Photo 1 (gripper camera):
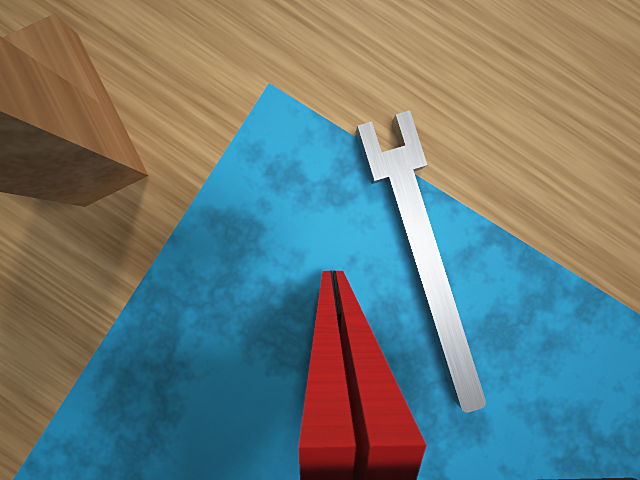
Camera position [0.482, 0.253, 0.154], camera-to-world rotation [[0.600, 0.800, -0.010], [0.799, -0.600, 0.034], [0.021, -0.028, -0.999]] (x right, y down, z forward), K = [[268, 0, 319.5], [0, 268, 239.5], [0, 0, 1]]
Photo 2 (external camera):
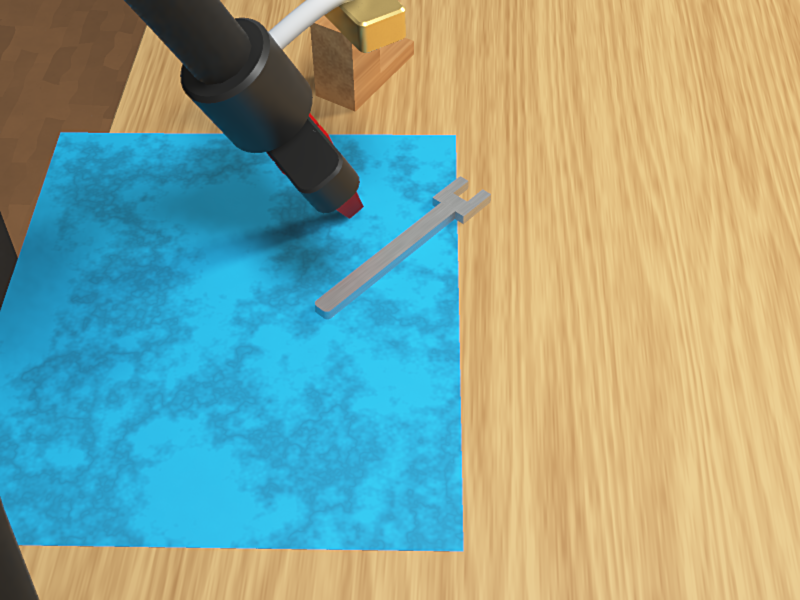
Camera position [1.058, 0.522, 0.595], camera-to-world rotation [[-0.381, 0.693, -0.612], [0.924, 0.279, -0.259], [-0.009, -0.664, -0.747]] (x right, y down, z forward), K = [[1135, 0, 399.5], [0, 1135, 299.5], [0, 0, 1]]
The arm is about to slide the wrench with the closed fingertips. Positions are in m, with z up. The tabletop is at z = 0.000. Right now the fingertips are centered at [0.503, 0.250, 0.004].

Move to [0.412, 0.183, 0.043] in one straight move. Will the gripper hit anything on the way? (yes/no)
no

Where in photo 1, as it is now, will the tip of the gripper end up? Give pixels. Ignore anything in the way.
[73, 214]
